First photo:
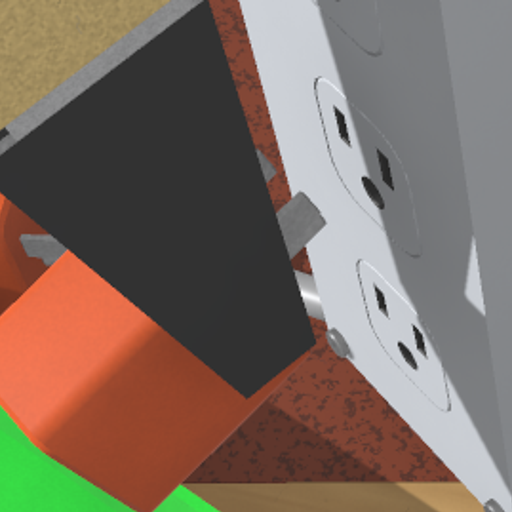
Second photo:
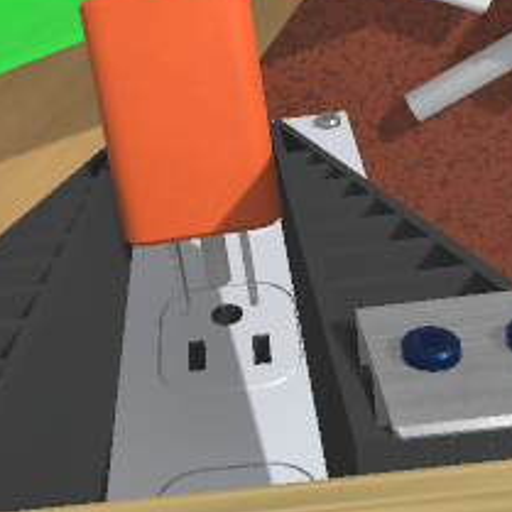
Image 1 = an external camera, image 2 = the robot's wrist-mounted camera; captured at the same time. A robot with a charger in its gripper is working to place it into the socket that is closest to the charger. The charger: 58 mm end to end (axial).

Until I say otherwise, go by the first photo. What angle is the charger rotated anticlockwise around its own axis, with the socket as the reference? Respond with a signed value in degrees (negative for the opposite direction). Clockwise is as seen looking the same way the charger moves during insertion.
1
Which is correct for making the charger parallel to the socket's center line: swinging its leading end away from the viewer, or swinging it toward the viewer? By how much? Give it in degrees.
away, 13 degrees
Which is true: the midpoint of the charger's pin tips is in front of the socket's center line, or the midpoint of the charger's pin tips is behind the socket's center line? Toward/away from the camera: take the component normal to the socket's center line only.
in front
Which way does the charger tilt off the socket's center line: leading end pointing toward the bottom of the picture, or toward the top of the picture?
up
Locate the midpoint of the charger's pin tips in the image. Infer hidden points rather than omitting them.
x=302, y=195
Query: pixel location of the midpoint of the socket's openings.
x=368, y=169
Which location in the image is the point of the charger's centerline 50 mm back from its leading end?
x=89, y=406
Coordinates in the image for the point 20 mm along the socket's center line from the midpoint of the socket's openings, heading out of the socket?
x=270, y=228
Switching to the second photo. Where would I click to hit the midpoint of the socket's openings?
x=228, y=334
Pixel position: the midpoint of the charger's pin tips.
x=219, y=294
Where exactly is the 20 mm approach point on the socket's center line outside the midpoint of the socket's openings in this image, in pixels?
x=215, y=255
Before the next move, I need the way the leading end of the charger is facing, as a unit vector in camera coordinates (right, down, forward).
[0.17, 0.96, 0.24]
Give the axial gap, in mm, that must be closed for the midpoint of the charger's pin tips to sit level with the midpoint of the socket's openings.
12.9 mm
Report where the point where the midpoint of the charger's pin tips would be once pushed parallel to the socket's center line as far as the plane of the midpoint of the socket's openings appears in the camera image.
x=228, y=344
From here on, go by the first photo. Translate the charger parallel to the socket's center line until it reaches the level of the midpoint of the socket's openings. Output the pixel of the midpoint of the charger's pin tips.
x=365, y=158
